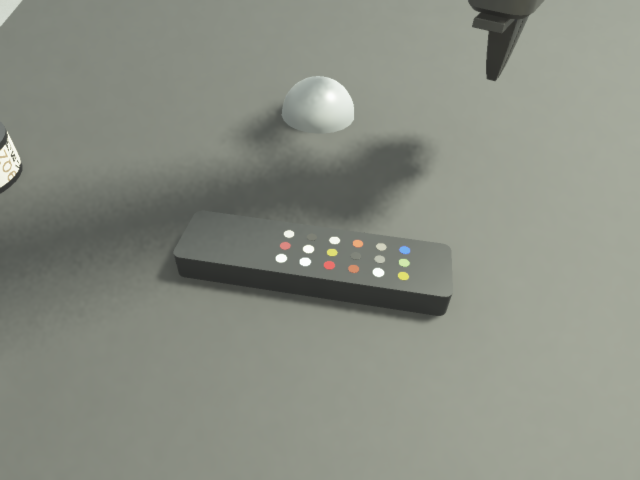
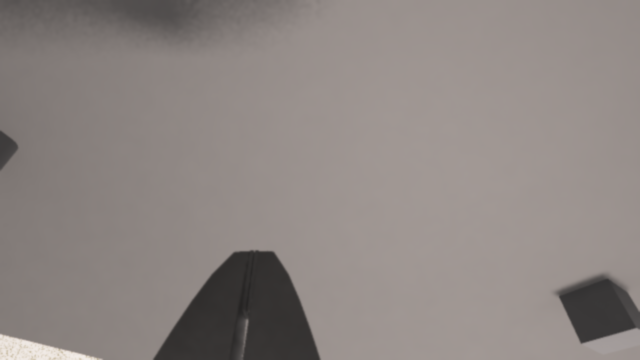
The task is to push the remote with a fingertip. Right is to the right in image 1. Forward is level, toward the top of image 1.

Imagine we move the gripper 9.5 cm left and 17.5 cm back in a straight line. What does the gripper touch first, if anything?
Nothing
